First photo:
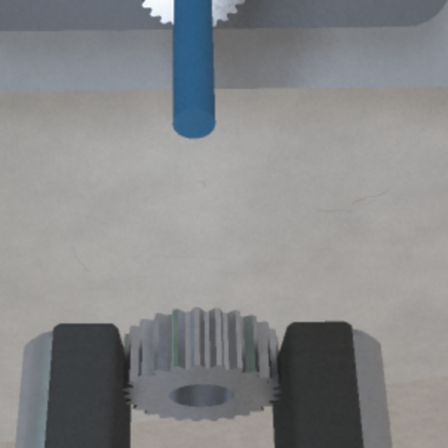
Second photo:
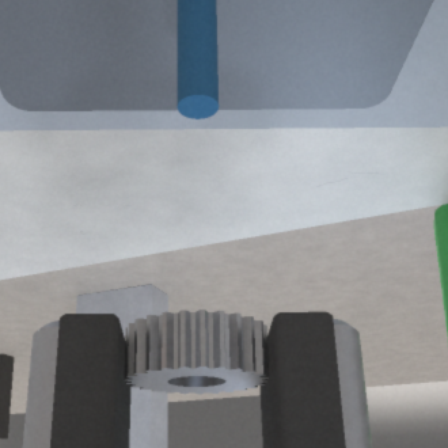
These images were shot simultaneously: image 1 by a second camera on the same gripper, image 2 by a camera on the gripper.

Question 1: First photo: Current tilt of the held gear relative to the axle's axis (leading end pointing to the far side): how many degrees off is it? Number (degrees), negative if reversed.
0

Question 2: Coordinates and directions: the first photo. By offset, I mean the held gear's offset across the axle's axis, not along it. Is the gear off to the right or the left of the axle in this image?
The right

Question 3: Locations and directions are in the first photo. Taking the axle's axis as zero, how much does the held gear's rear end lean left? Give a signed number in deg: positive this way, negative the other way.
0

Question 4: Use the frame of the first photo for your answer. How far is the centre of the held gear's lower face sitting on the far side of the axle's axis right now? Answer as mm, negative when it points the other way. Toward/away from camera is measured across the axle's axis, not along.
0.2

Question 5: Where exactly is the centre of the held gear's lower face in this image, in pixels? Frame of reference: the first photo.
[200, 342]

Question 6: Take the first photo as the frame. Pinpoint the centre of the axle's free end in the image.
[194, 124]

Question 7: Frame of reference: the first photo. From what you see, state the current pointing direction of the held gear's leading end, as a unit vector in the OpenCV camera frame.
[-0.01, -0.89, 0.46]

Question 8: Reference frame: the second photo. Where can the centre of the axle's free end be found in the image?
[198, 107]

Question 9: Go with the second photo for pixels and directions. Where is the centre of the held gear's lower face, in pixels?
[196, 330]

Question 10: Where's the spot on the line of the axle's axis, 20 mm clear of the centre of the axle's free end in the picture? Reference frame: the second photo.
[199, 206]

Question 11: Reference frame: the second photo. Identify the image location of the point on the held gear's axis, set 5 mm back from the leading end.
[196, 360]

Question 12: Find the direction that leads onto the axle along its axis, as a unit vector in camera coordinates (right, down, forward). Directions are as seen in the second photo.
[-0.01, -0.95, 0.31]

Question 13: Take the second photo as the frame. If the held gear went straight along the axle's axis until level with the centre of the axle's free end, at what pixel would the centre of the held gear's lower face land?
[194, 106]

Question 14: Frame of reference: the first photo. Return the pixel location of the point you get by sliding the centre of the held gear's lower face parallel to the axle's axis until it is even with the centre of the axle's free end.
[197, 125]
